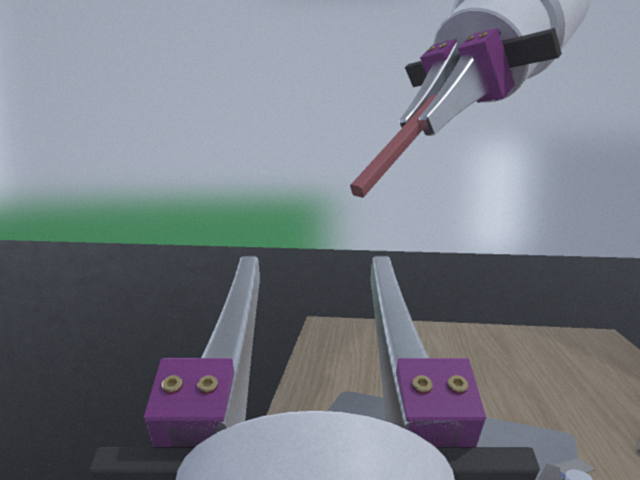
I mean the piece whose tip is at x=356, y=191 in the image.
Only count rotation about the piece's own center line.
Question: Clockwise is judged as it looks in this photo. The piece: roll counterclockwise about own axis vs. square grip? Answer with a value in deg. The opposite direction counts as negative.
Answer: -16.3
